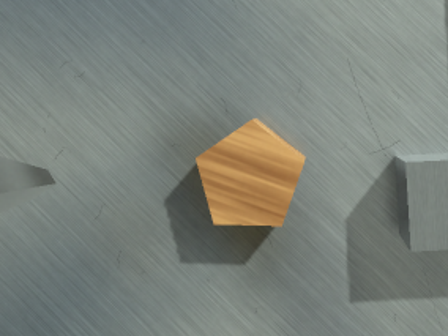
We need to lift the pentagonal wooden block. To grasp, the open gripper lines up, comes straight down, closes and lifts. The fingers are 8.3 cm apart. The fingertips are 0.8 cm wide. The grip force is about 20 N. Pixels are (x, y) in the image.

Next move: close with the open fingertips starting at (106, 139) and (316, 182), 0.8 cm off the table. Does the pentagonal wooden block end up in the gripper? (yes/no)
yes
